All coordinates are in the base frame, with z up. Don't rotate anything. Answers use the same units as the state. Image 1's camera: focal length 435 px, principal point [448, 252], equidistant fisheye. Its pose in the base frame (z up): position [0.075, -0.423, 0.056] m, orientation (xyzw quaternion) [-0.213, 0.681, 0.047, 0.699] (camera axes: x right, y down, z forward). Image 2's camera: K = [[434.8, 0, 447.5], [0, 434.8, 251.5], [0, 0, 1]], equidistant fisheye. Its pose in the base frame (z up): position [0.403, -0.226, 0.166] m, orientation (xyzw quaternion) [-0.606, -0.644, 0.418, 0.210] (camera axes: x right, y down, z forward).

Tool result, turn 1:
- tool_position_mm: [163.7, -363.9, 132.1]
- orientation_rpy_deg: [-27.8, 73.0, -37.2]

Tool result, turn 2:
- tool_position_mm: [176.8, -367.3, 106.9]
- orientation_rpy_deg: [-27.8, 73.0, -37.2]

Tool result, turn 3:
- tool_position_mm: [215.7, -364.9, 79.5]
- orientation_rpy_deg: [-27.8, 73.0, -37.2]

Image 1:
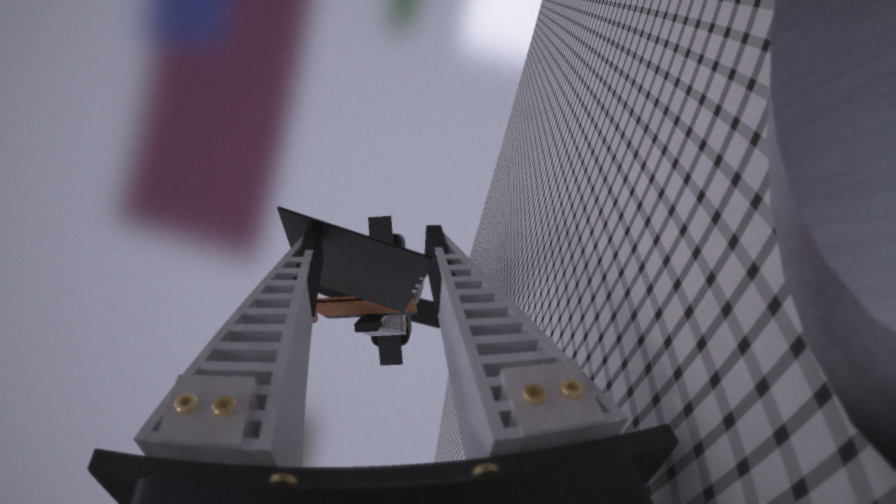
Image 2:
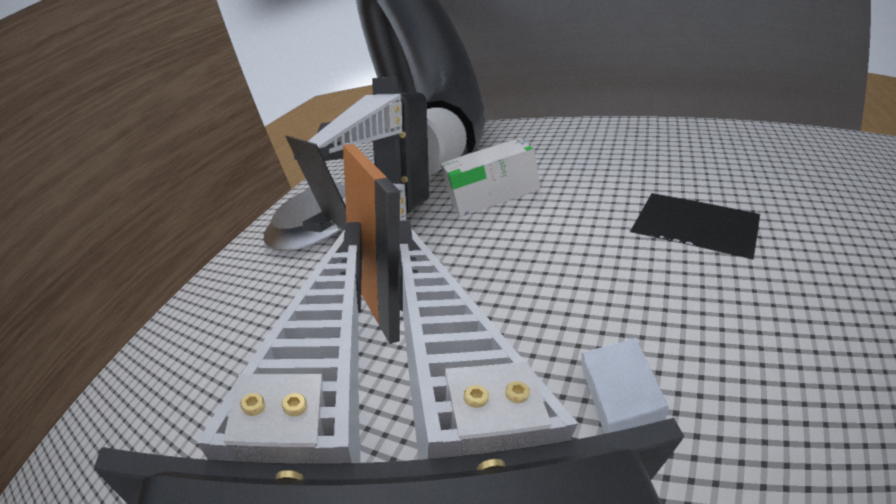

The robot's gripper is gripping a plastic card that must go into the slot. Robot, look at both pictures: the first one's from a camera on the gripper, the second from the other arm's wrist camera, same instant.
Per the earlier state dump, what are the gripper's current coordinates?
[215.7, -364.9, 79.5]
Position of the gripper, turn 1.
[163.7, -363.9, 132.1]
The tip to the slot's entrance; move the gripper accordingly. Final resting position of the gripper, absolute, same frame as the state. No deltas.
[224.4, -358.0, 78.7]
